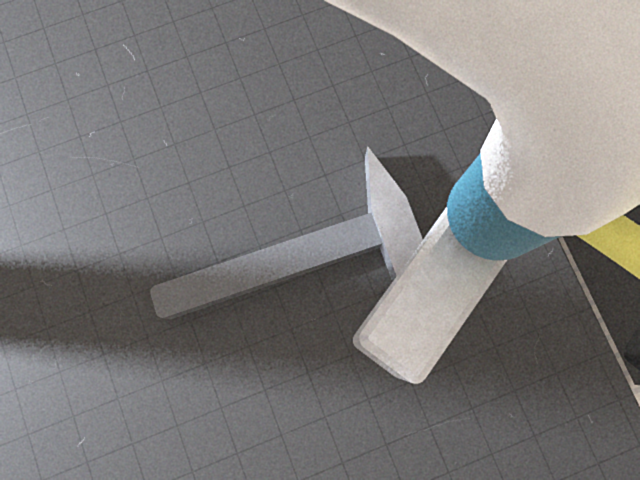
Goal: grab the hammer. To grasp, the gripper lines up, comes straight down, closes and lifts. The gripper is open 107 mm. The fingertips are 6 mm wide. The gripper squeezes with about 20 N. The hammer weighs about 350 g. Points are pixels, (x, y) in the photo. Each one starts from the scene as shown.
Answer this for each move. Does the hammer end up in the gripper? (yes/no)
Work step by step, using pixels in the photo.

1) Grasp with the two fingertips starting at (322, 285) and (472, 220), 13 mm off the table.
Way in: clear.
The fingers overlap it by 10 mm from their tips.
Width at the pads: 23 mm
Once gripped, the pads press on it about 5° from head-on.
Weight: about 350 g
Center of mass: (382, 232), 18 mm horizontally from the middle of where it's gripped
The pads can hold that.
Answer: yes

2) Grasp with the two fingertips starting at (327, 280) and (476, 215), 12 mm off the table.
Way in: clear.
The fingers overlap it by 12 mm from their tips.
Width at the pads: 23 mm
Once gripped, the pads press on it about 5° from head-on.
Weight: about 350 g
Center of mass: (382, 232), 17 mm horizontally from the middle of where it's gripped
The pads can hold that.
Answer: yes
